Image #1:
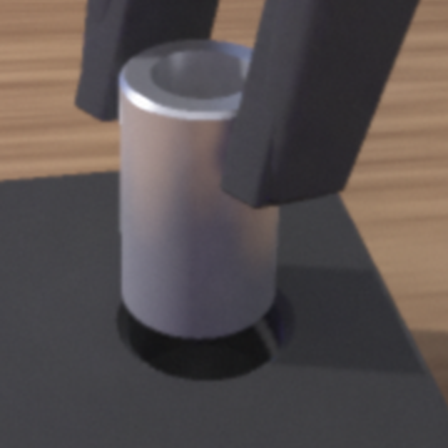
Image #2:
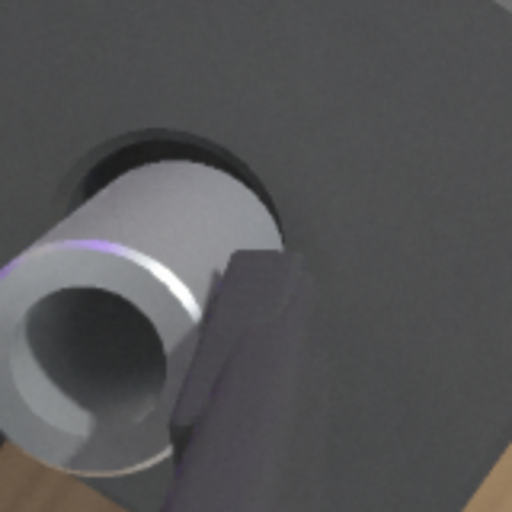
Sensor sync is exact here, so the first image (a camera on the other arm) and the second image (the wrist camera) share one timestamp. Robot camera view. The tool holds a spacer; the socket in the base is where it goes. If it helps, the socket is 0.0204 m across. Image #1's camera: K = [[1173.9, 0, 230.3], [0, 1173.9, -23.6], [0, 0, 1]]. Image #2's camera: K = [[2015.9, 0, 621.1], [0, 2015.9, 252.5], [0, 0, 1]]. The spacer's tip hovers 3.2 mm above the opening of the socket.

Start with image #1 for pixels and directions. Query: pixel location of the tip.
[198, 286]
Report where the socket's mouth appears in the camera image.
[205, 317]
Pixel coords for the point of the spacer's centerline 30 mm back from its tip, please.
[202, 81]
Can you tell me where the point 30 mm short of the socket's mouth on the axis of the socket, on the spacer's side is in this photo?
[210, 113]
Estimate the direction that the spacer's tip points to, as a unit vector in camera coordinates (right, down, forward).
[-0.03, 0.92, 0.39]
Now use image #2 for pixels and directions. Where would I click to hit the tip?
[181, 263]
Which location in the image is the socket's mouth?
[164, 247]
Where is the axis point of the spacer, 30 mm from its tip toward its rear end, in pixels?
[91, 358]
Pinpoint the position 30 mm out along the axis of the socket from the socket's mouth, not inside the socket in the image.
[74, 336]
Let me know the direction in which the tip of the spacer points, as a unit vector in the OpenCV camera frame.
[0.03, -0.25, 0.97]
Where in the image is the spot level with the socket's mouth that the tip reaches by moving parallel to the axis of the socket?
[189, 255]
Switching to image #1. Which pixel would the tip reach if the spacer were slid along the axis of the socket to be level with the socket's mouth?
[198, 306]
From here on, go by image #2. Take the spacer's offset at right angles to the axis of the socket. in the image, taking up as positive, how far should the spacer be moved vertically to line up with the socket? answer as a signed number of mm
+0.8 mm
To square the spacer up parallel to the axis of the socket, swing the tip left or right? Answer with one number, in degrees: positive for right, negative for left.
0
